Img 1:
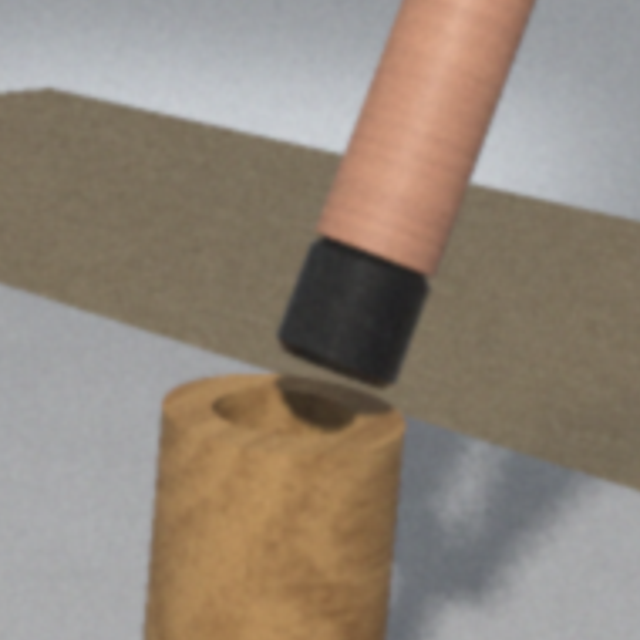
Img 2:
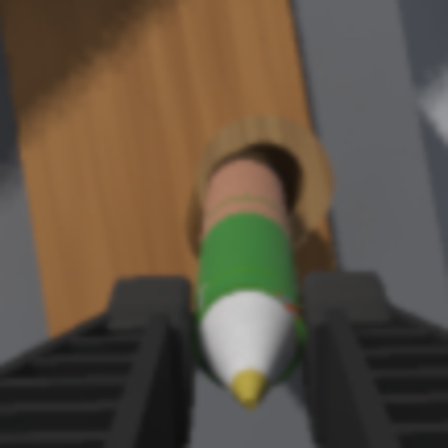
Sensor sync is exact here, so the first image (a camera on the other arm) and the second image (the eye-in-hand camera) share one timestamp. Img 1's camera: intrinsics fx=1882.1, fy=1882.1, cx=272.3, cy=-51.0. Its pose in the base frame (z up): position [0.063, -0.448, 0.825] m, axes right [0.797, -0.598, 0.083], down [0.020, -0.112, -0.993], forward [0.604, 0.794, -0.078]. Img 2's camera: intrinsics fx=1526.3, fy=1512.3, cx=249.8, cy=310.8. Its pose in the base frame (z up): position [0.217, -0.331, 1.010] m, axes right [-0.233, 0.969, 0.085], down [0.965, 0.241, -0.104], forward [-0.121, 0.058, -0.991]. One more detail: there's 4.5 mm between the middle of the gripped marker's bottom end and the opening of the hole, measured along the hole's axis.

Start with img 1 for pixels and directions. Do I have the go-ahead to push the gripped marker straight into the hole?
Not yet. Swing the gripped marker's rear end 15.8° to the left and 14.6° nearer to the camera, pivoting on its leading end. Move the gripped marker 4 mm to the left and 1 mm further from the camera. Then guide it straight in.
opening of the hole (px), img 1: (283, 411)
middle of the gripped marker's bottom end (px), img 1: (331, 370)
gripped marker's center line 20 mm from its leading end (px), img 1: (409, 160)
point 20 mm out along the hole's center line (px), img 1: (302, 193)
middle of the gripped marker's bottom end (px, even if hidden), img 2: (244, 185)
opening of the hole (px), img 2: (265, 180)
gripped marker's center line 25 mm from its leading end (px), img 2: (245, 216)
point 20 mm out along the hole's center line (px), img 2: (278, 155)
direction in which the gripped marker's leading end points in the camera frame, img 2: [-0.01, -0.26, 0.97]
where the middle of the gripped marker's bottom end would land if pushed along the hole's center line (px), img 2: (242, 190)
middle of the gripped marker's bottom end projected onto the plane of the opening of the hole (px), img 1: (327, 419)
